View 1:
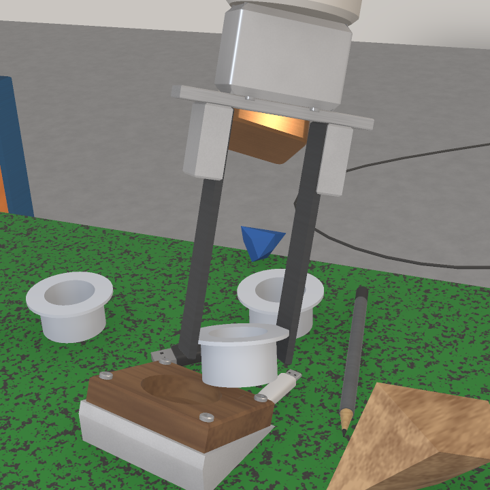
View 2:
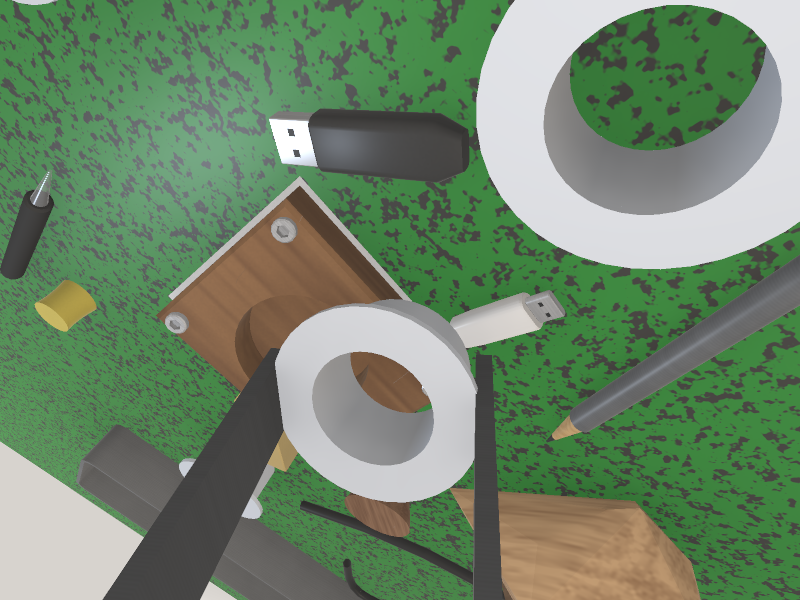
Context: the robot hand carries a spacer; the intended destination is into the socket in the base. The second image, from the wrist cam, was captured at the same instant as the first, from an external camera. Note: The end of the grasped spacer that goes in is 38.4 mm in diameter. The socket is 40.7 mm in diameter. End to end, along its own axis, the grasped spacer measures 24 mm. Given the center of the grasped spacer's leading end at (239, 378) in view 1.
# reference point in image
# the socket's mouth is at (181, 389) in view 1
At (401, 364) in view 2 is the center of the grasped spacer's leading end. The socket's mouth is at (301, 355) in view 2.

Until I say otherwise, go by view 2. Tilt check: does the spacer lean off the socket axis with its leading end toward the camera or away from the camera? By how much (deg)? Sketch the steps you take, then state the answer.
If it were straight, the spacer would be seen about 36° from end-on
It's seen about 32° from end-on
Its back end leans 36 - 32 = 4° toward the camera, so its leading end points away from the camera
Answer: 4° away
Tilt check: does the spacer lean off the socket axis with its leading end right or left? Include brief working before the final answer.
Leading end at (401, 364)
20 mm back along its center line: (376, 402)
If it were straight, that would be at (391, 413)
The difference has a component of 17.9 px left
At about 4.15 px/mm, that's 17.9 / 4.15 = 4.3 mm
Its back end leans asin(4.3 / 20) = 12° that way, so its leading end points right
Answer: right
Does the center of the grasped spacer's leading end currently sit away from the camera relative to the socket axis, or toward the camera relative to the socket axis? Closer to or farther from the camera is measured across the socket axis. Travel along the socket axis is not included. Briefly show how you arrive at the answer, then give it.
View 2: leading end at (401, 364), socket at (301, 355)
View 1: leading end at (239, 378), socket at (181, 389)
Let g be the gap along the axis, d the offset away from view 2's camera, and s the offset to the right in view 2
s ≈ 27.7 mm
In view 2 it looks -9.5 mm out along the axis: 0.63 g + 0.77 d - 0.11 s = -9.5
In view 1 it looks 10.2 mm out along the axis: 0.95 g - 0.32 d - 0.02 s = 10.2
Solving: g = 6.7 mm, d = -13.8 mm
Answer: toward
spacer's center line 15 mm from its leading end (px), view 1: (238, 349)
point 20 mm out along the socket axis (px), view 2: (279, 399)
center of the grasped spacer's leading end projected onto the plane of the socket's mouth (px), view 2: (404, 351)
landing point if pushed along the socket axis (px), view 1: (237, 390)
